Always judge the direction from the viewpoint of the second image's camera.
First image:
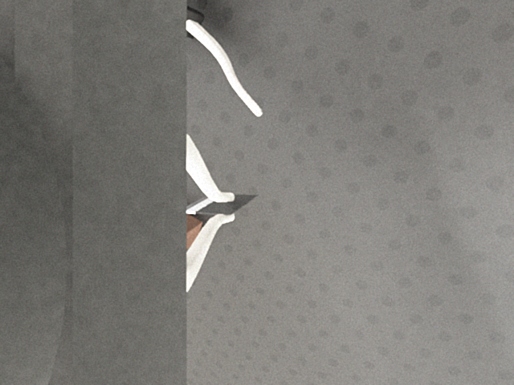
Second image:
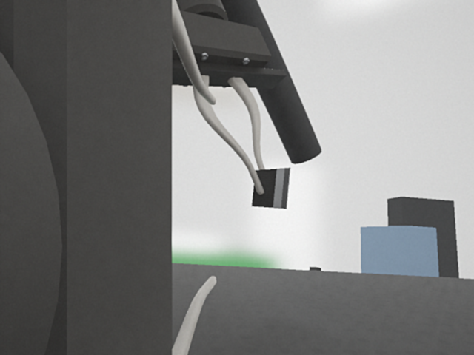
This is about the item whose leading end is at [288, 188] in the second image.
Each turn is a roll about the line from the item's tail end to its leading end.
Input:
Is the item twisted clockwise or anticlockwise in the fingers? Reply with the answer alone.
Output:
clockwise

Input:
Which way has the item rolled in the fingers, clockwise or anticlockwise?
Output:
clockwise
